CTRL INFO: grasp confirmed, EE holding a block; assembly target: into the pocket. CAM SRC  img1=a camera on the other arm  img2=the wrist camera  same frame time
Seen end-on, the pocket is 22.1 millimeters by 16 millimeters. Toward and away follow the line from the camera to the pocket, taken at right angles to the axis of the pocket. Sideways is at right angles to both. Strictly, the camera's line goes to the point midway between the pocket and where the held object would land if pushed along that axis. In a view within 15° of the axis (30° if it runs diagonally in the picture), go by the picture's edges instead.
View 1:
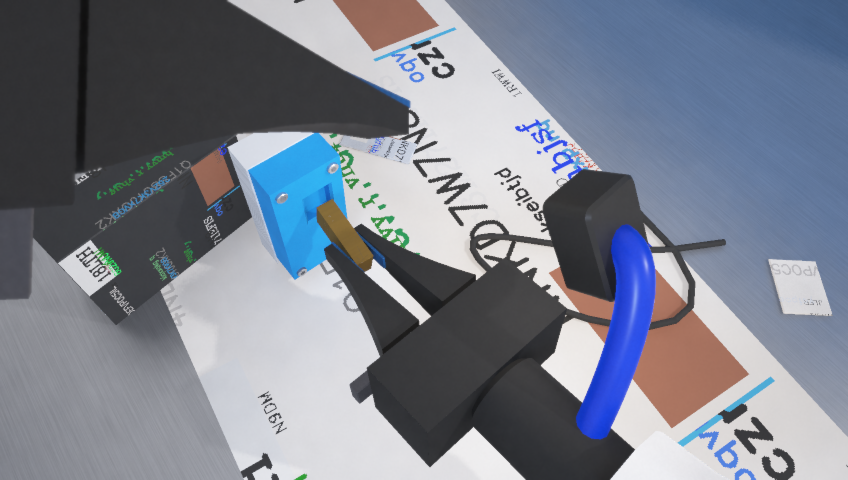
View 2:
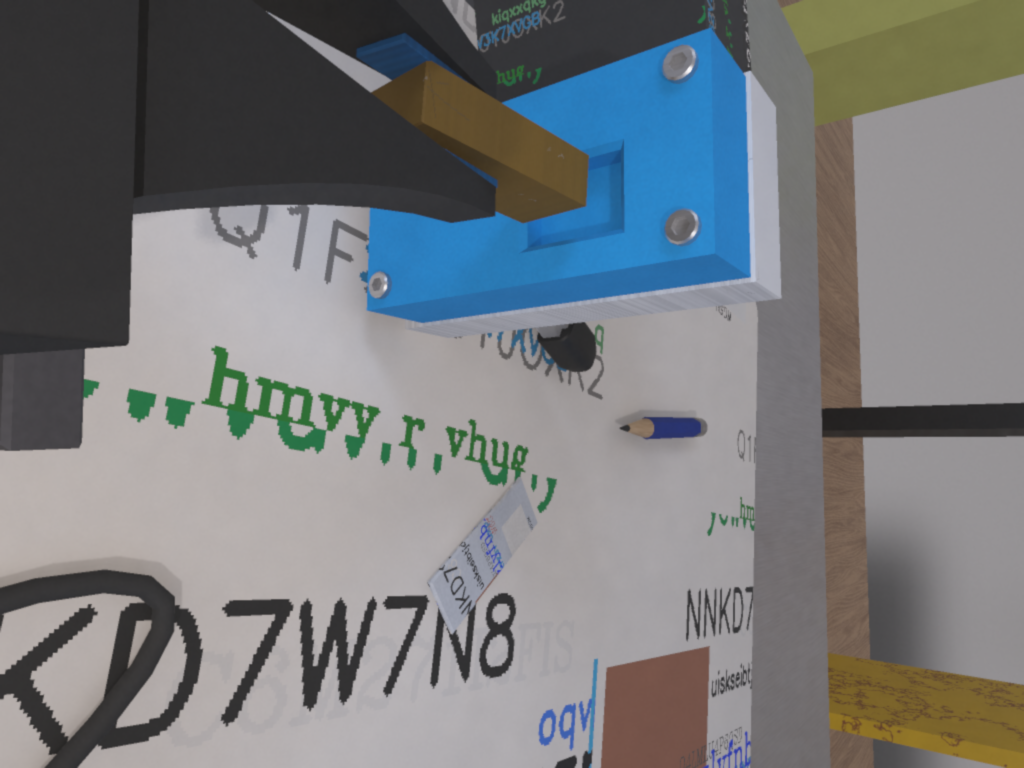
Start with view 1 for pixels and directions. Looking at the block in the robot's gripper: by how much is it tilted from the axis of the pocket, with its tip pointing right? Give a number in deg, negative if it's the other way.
5
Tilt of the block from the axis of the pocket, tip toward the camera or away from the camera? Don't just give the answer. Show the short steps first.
Tip at (324, 210)
30 mm back along its center line: (354, 252)
If it were straight, that would be at (357, 247)
The difference has a component of 2.8 px away from the camera
At about 0.84 px/mm, that's 2.8 / 0.84 = 3.3 mm
Its rear end leans asin(3.3 / 30) = 6° that way, so its tip points toward the camera
Final answer: toward
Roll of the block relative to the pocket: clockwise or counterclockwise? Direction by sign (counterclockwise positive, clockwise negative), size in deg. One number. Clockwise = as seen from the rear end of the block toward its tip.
-1
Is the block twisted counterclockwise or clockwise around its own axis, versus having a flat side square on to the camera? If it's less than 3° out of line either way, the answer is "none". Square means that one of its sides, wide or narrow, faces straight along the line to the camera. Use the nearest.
clockwise
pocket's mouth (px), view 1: (319, 204)
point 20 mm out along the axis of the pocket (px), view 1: (340, 228)
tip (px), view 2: (555, 191)
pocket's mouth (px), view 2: (568, 198)
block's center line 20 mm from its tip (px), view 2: (482, 153)
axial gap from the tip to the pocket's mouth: 4.8 mm
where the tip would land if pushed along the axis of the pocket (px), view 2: (568, 198)
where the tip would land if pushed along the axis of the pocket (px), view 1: (319, 204)
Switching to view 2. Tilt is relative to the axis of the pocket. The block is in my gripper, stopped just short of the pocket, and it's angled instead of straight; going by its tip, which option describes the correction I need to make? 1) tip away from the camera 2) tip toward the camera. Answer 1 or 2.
1
